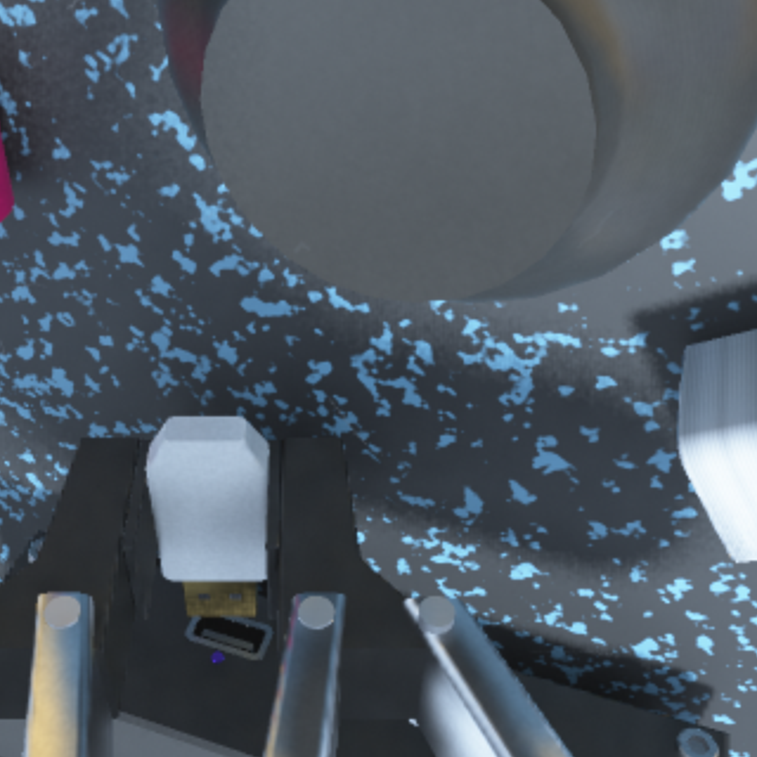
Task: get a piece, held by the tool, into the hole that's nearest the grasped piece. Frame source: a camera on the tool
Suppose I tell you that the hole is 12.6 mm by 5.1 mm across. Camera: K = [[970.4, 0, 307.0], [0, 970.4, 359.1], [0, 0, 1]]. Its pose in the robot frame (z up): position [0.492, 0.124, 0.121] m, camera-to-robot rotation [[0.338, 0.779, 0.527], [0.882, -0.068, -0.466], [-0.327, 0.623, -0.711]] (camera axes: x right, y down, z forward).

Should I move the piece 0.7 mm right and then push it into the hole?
Not yet. Twist the piece 19.1 degrees clockwise, as seen from its tail end. Then make that move, and guide it straight in.

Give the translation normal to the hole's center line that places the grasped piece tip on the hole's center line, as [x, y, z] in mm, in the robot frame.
[0.3, 0.7, -0.1]

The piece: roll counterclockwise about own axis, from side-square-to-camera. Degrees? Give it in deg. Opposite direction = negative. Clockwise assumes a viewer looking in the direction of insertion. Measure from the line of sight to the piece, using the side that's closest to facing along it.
-8.5

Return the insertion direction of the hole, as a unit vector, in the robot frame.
[0.93, -0.36, 0.00]
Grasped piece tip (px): (222, 605)
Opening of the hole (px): (229, 632)
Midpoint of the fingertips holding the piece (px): (214, 476)
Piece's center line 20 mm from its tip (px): (215, 532)
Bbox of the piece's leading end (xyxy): [186, 594, 257, 616]
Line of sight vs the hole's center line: 33.3 degrees
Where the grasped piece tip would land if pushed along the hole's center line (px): (225, 632)
